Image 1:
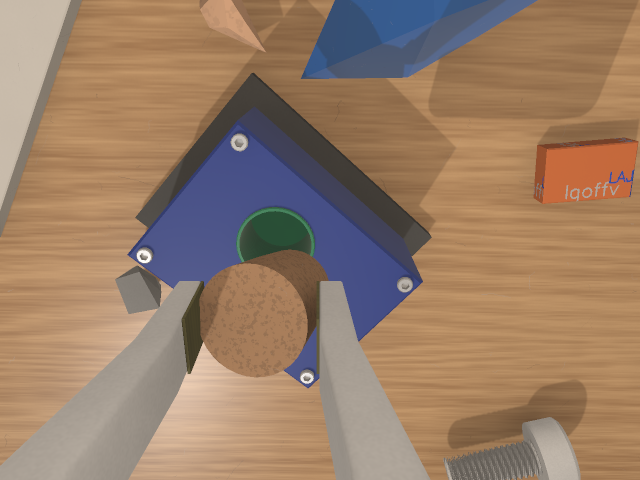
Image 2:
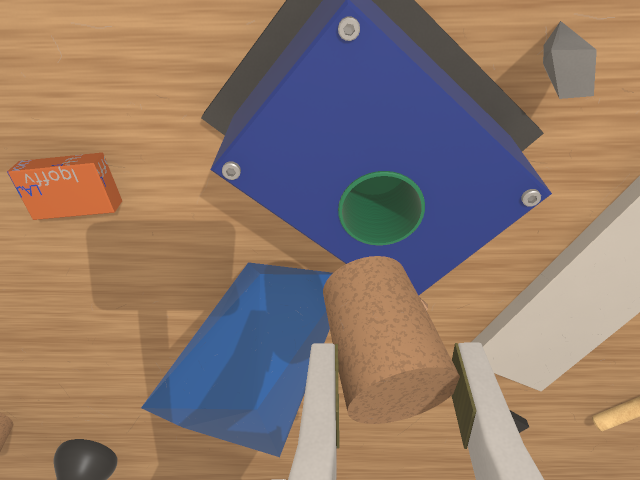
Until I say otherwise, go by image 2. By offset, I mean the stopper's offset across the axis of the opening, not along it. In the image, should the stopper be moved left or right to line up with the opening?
Right

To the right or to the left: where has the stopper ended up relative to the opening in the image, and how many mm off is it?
To the left, 8 mm

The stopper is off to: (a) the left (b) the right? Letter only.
a

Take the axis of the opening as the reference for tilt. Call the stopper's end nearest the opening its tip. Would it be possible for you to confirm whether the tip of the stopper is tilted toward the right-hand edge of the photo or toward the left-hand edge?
It is tilted toward the left-hand edge.

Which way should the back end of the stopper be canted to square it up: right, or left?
It should be canted left.

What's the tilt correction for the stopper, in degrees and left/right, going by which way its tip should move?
11.6° right

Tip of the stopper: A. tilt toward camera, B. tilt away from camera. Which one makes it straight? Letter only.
B

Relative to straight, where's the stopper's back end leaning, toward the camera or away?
It's leaning away from the camera.
